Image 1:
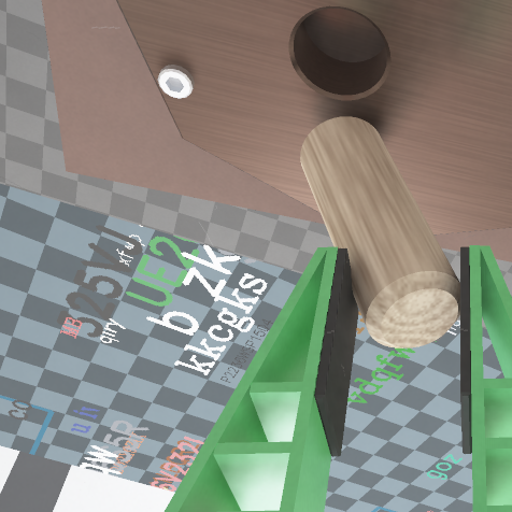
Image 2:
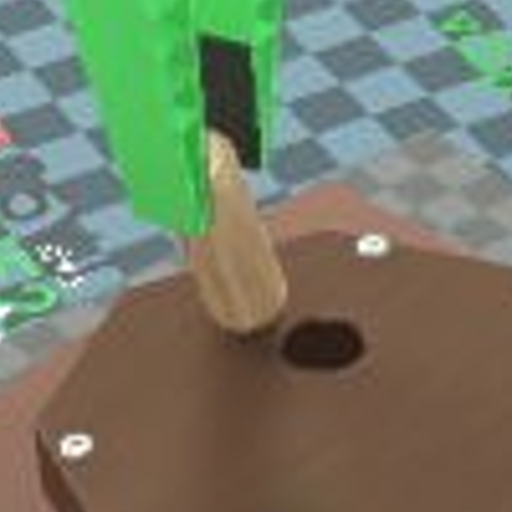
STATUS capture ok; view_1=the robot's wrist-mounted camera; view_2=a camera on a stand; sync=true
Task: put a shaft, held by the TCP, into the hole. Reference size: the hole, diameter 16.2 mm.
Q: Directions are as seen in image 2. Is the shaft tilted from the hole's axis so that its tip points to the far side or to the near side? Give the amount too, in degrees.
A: 18° to the far side

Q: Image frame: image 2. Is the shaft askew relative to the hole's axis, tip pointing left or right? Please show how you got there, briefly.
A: Tip at (248, 300)
20 mm back along its center line: (225, 242)
If it were straight, that would be at (242, 216)
The difference has a component of 18.6 px left
At about 5.35 px/mm, that's 18.6 / 5.35 = 3.5 mm
Its tail end leans asin(3.5 / 20) = 10° that way, so its tip points right
So: Right

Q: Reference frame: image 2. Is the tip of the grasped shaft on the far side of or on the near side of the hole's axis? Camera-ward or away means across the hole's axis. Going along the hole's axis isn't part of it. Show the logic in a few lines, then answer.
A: Image 2: tip at (248, 300), hole at (322, 343)
Image 1: tip at (340, 149), hole at (340, 55)
Let g be the gap along the axis, d the offset away from image 2's camera, and s the offset to the right in image 2
s ≈ -13.5 mm
In image 2 it looks 9.1 mm out along the axis: 0.78 g + 0.62 d + 0.01 s = 9.1
In image 1 it looks 3.6 mm across the axis (right is positive): -0.65 d - 0.76 s = 3.6
Solving: g = 3.7 mm, d = 10.2 mm
So: Far side

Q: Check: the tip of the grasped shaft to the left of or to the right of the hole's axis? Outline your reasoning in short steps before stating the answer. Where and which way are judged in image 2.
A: Tip at (248, 300), hole at (322, 343)
Gap along the axis ≈ 3.5 mm
Pushed straight in, it lands at (249, 314)
Its miss has a component of 70.8 px left
Scale that way ≈ 5.25 px/mm
Offset = 70.8 / 5.25 = 13.5 mm
So: Left
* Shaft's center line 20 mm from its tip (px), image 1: (369, 211)
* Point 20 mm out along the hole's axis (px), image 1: (326, 119)
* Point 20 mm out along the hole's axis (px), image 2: (317, 259)
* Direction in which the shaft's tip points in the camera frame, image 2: [0.27, 0.49, 0.83]
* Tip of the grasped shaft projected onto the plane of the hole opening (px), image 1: (342, 138)
